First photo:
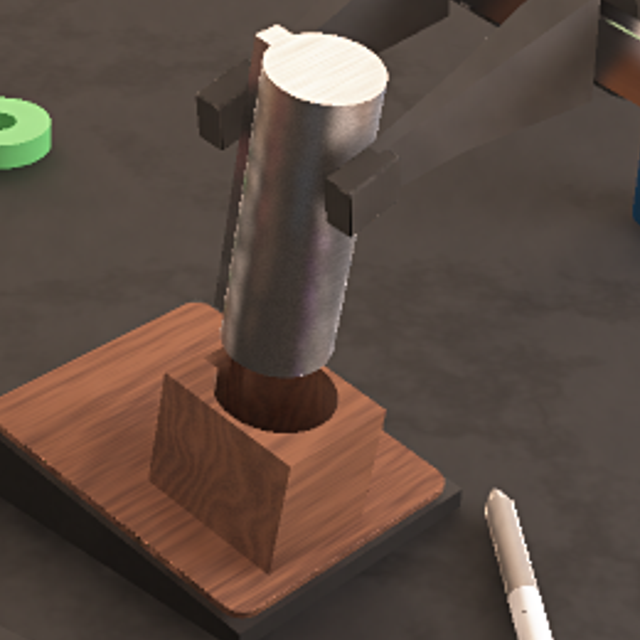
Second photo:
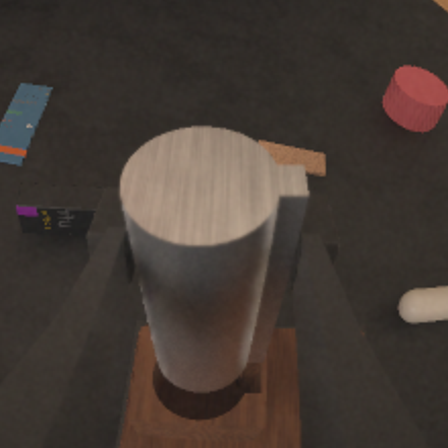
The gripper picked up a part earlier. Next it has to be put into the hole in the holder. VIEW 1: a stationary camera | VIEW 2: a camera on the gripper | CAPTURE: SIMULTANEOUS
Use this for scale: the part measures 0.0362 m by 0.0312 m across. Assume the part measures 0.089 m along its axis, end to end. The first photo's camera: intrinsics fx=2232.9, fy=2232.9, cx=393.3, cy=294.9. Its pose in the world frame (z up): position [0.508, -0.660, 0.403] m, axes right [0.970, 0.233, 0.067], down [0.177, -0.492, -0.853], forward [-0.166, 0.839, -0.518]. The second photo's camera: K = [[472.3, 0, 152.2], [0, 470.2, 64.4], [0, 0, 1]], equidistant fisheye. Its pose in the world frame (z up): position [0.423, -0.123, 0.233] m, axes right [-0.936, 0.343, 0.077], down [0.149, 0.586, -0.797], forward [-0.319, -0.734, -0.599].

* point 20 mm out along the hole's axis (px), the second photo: (201, 360)
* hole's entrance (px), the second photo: (200, 376)
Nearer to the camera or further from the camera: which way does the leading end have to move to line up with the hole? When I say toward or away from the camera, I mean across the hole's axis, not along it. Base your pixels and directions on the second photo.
nearer
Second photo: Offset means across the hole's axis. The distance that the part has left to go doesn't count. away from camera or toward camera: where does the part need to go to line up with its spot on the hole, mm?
toward camera, 3.7 mm
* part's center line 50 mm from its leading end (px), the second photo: (202, 281)
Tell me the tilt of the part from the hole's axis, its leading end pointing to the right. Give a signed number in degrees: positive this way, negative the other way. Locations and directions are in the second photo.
1
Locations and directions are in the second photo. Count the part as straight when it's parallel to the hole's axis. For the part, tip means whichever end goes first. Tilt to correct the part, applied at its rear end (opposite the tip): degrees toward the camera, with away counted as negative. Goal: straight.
2°
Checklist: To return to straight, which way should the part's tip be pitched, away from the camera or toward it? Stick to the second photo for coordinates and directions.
The tip should be pitched 2° away from the camera.
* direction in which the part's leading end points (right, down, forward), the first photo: [-0.17, 0.76, 0.63]
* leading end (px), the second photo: (202, 350)
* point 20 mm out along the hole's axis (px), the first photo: (286, 335)
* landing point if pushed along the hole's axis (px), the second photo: (201, 367)
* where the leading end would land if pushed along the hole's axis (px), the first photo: (266, 396)
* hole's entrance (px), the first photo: (275, 391)
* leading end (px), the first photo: (277, 339)
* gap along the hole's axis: 20.5 mm
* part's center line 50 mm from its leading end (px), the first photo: (303, 194)
